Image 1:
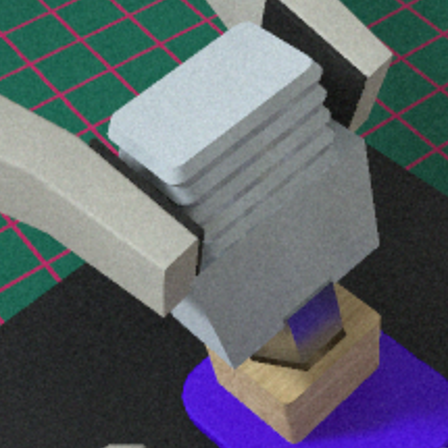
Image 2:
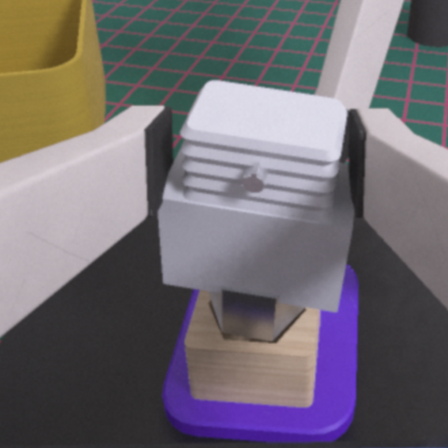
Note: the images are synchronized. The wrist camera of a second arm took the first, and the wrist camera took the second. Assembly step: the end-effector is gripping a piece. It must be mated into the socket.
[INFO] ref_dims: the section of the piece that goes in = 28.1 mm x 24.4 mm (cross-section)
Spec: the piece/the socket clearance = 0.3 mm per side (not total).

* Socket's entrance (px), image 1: (291, 325)
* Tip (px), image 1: (291, 321)
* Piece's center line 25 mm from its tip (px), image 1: (269, 256)
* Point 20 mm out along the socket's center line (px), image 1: (284, 275)
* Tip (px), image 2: (256, 302)
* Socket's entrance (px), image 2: (256, 306)
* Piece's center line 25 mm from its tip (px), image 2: (259, 243)
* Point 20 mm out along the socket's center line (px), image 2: (255, 255)
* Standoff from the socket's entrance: 1.6 mm
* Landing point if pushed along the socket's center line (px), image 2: (256, 306)
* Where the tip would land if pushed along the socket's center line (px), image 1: (292, 325)
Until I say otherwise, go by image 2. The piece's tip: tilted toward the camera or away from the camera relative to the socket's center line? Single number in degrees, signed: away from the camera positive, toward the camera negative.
5.6
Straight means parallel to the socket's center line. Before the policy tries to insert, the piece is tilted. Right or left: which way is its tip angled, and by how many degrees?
Left, 3.4 degrees
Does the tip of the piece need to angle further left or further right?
Further right
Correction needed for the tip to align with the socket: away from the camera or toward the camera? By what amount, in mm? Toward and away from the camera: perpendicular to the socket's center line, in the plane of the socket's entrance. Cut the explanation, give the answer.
0.0 mm
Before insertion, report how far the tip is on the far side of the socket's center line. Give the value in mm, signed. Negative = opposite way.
0.0
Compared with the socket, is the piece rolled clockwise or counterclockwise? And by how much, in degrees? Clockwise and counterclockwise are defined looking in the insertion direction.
3.0° clockwise
